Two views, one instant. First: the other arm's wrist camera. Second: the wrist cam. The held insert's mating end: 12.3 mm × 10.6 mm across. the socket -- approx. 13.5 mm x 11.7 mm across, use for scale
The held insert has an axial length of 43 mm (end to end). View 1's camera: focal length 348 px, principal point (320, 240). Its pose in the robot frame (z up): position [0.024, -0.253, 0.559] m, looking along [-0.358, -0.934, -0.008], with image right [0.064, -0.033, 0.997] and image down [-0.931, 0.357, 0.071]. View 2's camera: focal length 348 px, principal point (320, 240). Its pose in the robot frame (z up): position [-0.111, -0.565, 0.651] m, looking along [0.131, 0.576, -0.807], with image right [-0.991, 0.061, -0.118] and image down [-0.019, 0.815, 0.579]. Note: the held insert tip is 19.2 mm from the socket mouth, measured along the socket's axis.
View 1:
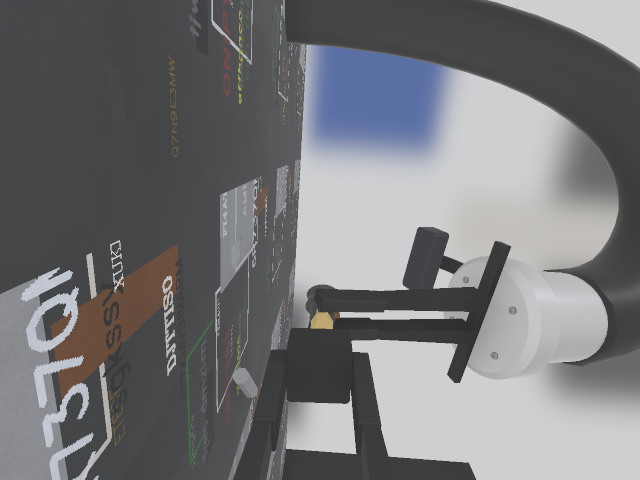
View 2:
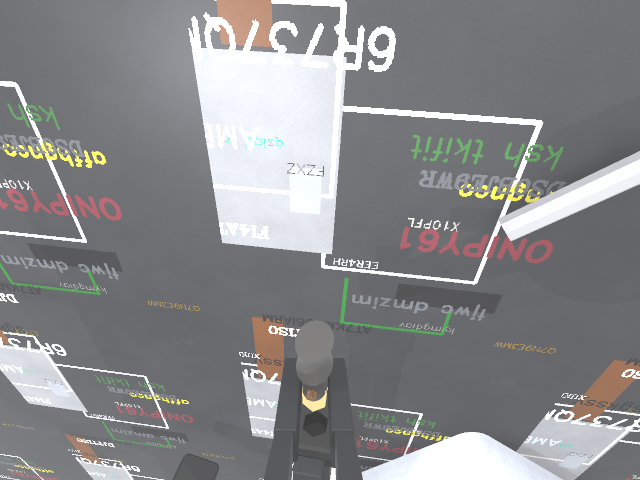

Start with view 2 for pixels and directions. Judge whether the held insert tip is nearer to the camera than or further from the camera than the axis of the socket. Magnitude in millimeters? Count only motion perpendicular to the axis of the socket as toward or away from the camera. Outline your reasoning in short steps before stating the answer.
View 2: leading end at (314, 399), socket at (315, 423)
View 1: leading end at (321, 331), socket at (324, 354)
Let g be the gap along the axis, d the offset away from view 2's camera, and s the offset to the right in view 2
s ≈ -0.2 mm
In view 2 it looks 10.0 mm out along the axis: 0.45 g + 0.89 d = 10.0
In view 1 it looks 11.5 mm out along the axis: 0.58 g + 0.15 d - 0.8 s = 11.5
Solving: g = 19.1 mm, d = 1.6 mm
So: further, 1.6 mm

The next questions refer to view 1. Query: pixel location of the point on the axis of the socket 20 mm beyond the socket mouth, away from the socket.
(324, 331)

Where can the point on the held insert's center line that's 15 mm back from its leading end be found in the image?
(322, 317)

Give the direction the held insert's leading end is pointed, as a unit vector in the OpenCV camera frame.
[-0.02, 0.30, -0.95]

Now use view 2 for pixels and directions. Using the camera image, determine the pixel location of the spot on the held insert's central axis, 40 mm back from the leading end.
(314, 345)

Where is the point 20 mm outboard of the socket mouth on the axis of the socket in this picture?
(315, 401)

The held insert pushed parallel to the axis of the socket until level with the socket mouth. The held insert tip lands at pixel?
(315, 420)

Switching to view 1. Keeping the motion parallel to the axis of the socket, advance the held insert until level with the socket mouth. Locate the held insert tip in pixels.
(321, 353)
